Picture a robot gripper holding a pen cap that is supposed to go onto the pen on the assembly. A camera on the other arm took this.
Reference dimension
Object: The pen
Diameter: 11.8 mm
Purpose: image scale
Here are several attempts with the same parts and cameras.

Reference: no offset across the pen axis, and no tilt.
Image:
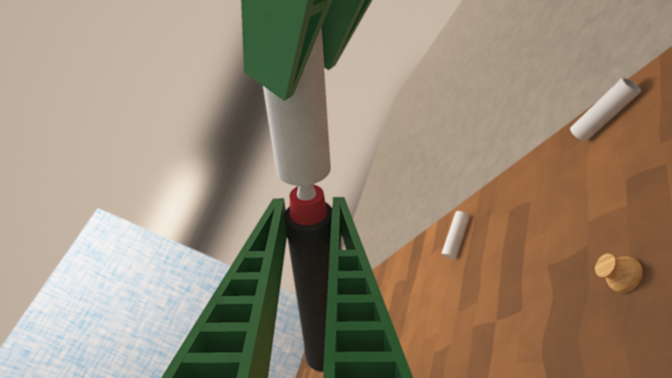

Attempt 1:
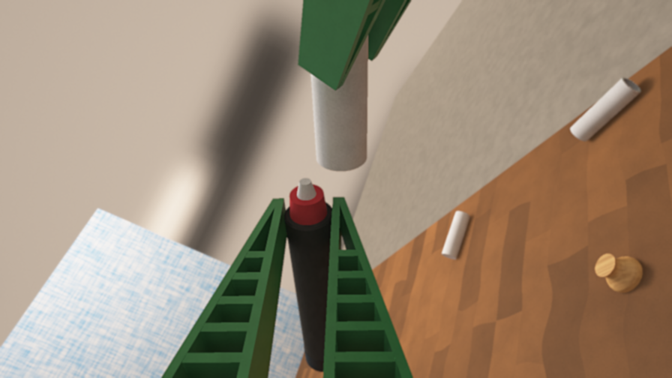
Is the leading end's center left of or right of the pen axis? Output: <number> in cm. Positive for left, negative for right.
-1.18
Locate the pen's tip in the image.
[305, 181]
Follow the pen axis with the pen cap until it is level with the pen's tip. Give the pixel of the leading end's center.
[341, 160]
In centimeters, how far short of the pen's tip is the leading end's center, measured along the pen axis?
0.10 cm

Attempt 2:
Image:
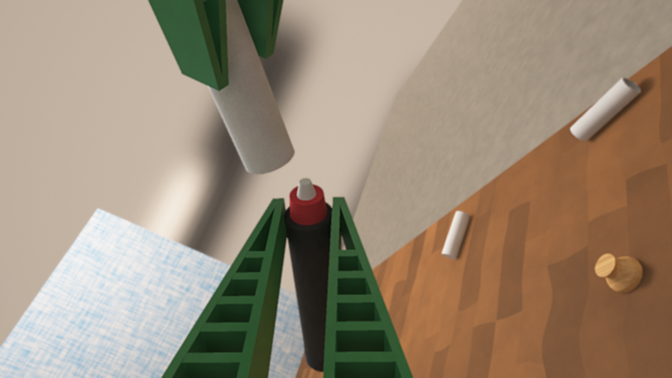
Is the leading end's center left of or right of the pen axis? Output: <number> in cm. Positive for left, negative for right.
0.95
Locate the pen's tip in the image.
[305, 181]
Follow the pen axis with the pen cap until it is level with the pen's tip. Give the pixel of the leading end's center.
[271, 169]
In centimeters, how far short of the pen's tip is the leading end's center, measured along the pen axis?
0.35 cm

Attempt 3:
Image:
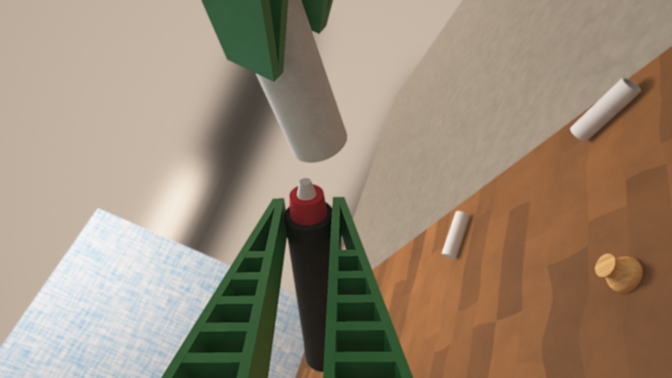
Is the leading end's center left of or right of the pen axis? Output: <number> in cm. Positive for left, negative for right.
-0.53
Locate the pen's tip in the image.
[305, 181]
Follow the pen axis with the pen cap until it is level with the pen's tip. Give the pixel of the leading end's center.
[323, 183]
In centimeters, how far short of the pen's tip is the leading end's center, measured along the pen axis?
1.40 cm

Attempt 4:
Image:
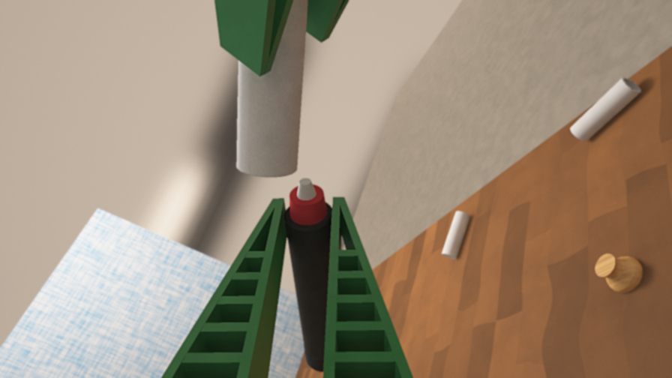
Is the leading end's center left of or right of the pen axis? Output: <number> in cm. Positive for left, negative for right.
1.00
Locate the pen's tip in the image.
[305, 181]
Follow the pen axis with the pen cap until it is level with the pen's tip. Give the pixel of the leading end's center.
[273, 203]
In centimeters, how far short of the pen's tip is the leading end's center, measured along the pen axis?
1.24 cm

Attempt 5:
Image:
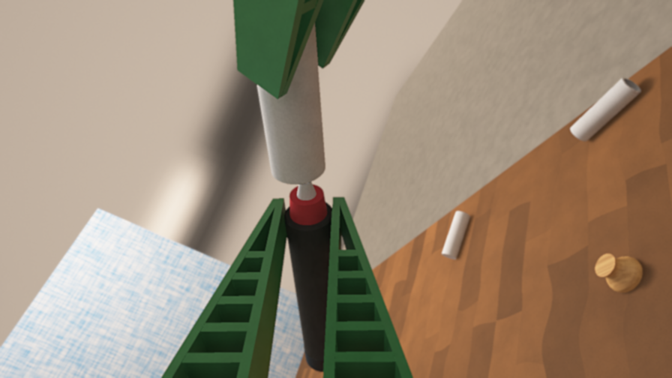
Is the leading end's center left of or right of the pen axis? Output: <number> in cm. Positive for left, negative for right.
0.15
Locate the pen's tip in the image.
[305, 181]
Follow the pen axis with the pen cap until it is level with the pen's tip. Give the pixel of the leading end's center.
[300, 181]
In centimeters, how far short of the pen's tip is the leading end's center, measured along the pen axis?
0.47 cm

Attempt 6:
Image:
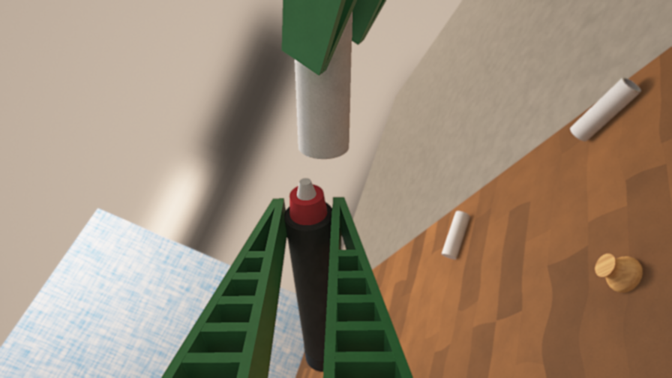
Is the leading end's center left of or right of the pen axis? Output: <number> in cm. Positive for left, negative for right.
-0.67
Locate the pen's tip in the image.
[305, 181]
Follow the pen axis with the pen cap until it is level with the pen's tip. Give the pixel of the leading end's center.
[324, 158]
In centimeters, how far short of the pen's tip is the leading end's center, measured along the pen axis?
0.41 cm

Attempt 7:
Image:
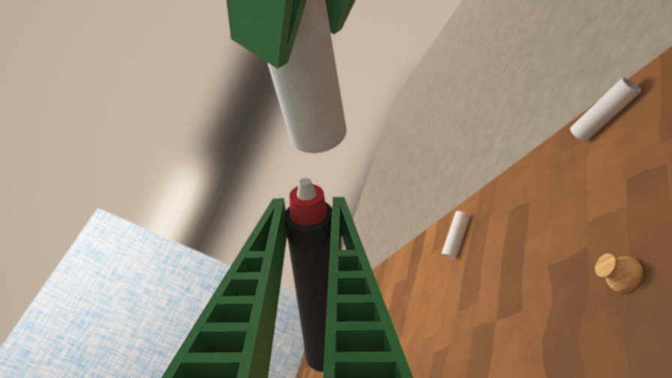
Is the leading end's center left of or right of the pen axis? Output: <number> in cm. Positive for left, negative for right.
-0.52
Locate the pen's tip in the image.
[305, 181]
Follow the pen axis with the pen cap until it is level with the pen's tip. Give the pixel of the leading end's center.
[322, 179]
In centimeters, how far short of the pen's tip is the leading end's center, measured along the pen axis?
1.60 cm
